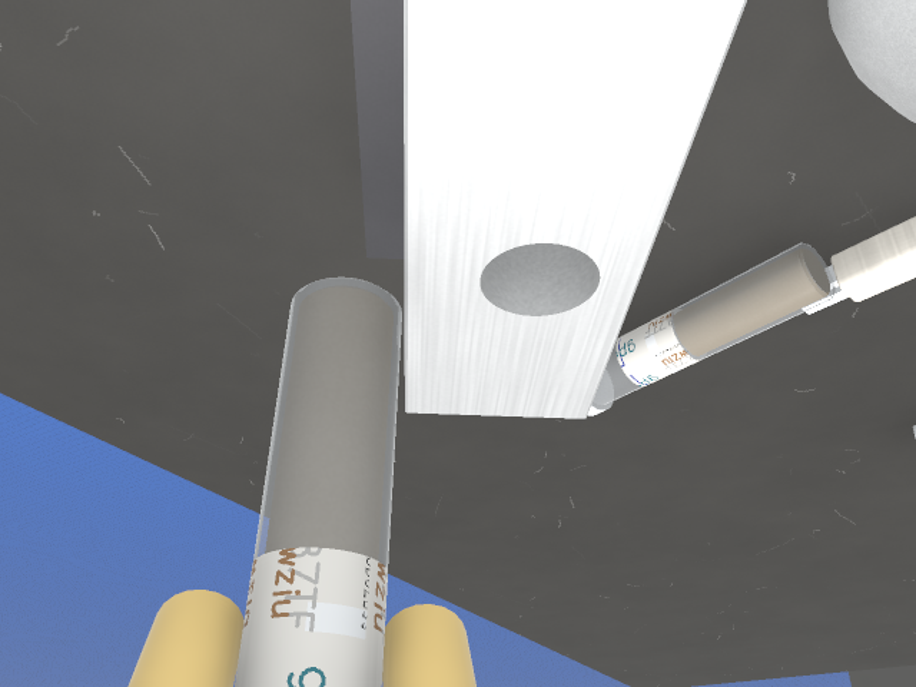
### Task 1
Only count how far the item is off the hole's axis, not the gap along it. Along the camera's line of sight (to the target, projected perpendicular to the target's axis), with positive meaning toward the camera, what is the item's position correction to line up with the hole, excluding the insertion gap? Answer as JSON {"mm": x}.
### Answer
{"mm": 3}
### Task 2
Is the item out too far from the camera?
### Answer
Yes
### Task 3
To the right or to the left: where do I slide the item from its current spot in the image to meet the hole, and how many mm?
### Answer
To the right, 36 mm
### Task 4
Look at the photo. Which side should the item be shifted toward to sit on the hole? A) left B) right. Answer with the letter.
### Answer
B
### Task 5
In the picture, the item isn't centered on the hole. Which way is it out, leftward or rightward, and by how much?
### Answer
Leftward, 36 mm
